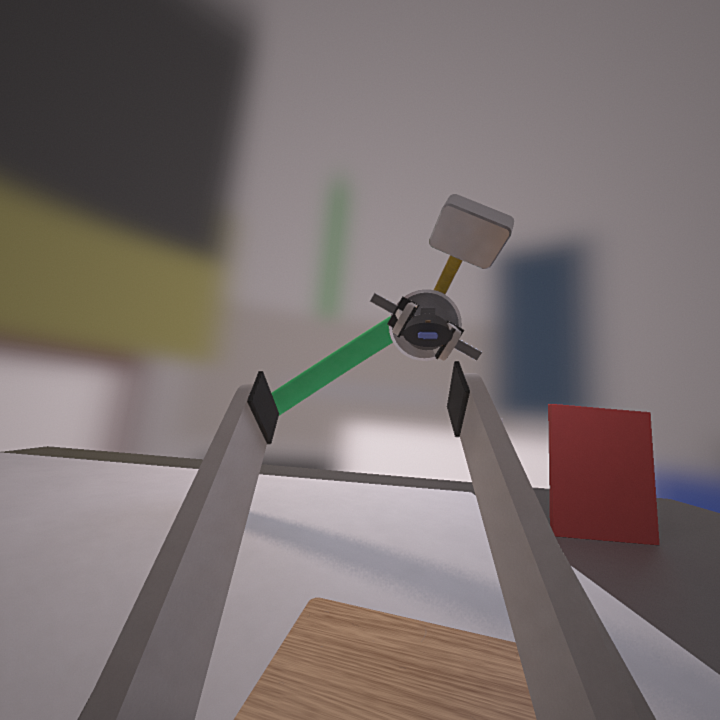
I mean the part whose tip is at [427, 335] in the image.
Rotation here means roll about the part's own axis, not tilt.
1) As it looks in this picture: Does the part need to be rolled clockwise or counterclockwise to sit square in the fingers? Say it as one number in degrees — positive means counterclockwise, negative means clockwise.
-27
